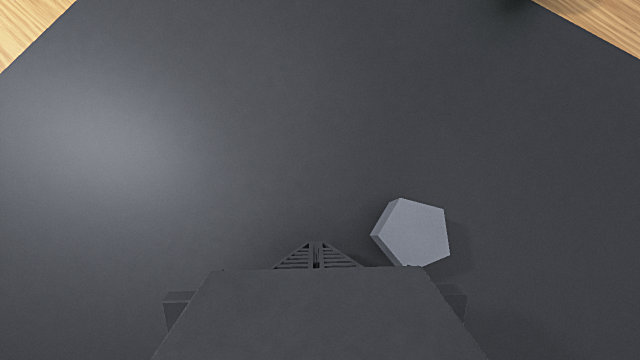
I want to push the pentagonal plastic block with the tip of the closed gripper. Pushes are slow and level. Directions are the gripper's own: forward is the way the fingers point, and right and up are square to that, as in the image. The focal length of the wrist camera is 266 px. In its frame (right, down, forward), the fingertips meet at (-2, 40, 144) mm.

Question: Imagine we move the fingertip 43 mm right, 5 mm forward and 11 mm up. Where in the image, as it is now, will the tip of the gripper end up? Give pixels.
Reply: (393, 229)

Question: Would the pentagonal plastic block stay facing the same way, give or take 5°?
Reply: No
